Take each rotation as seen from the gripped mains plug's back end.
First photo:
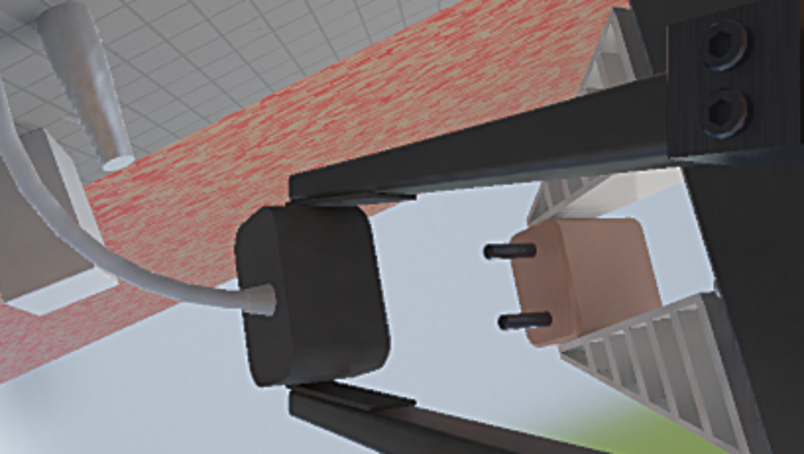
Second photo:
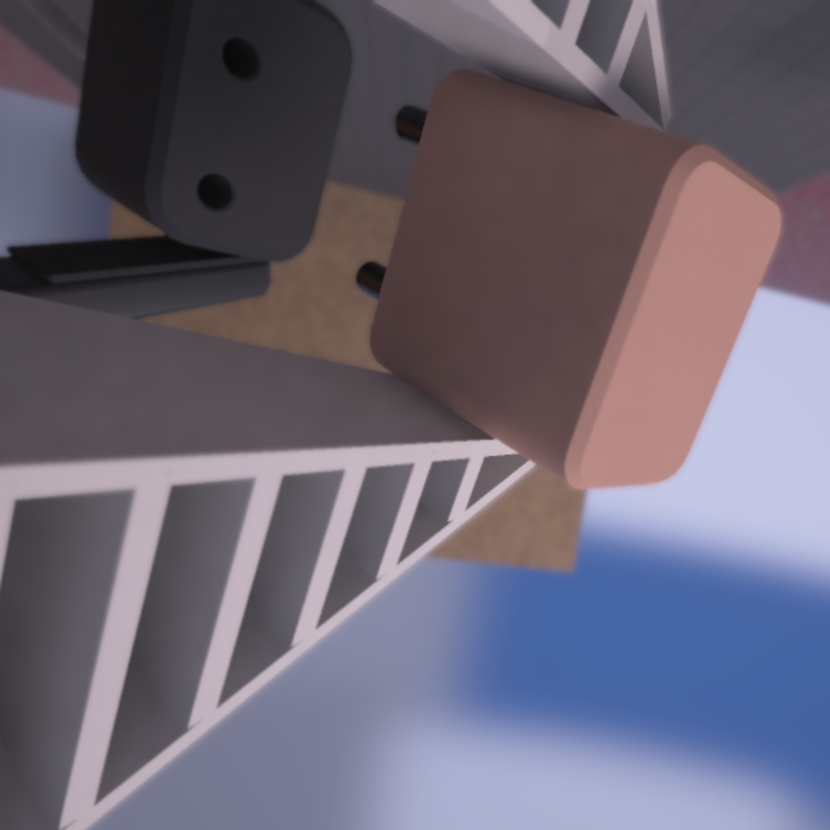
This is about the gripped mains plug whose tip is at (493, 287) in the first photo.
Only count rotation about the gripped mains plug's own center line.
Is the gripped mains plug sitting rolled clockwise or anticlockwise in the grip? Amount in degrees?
Anticlockwise, 2°
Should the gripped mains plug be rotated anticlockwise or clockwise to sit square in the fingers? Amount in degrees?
Clockwise, 2°
